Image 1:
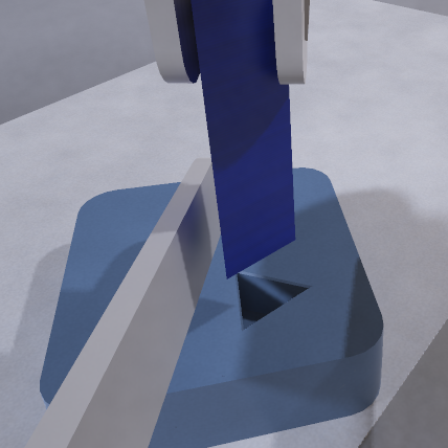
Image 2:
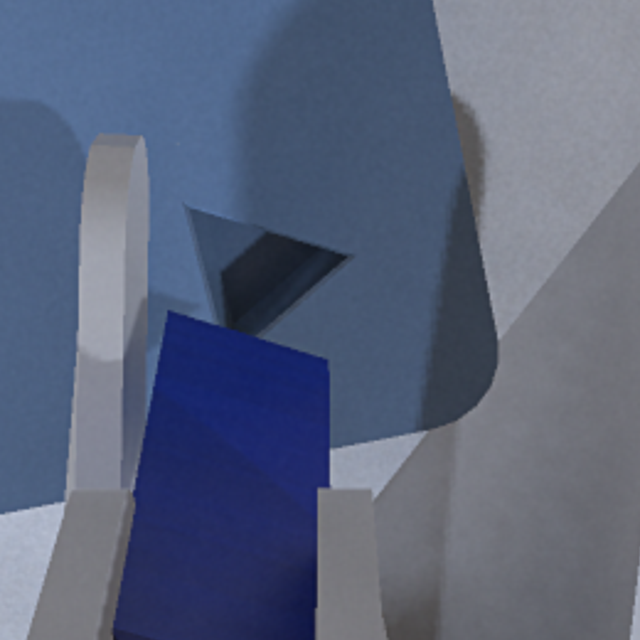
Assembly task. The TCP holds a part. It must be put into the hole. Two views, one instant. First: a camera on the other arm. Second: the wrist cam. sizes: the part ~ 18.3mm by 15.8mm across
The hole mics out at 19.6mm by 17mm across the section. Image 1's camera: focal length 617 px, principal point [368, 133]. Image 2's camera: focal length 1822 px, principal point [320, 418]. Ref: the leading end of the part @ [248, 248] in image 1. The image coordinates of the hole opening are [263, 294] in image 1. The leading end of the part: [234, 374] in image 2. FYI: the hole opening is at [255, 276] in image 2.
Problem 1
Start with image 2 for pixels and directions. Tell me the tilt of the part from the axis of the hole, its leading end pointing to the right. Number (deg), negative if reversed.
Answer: -0.9
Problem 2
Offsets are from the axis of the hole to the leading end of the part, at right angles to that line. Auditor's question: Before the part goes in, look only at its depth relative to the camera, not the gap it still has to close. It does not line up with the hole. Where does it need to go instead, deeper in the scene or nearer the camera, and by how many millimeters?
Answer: Nearer the camera, 5.1 mm
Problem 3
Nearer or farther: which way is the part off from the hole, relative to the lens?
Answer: Farther
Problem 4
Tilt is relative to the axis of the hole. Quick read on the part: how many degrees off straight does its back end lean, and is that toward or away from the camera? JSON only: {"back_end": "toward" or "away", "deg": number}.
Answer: {"back_end": "away", "deg": 3.1}
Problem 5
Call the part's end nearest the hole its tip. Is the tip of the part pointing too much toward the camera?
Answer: Yes
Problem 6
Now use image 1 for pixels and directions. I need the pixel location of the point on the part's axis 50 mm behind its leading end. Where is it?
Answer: [228, 44]
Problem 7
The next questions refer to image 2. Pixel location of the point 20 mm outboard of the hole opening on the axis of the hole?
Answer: [247, 336]
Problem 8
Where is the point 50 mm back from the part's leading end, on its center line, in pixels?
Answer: [209, 622]
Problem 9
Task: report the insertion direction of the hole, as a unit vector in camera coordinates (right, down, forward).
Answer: [0.01, -0.39, 0.92]
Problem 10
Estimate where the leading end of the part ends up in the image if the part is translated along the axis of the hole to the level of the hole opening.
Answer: [242, 315]
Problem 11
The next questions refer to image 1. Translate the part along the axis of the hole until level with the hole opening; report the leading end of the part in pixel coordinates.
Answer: [254, 309]
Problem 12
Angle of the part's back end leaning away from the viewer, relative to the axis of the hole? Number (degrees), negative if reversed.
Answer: -3.2
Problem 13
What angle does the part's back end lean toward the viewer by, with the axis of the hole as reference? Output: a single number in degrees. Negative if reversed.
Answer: 3.2
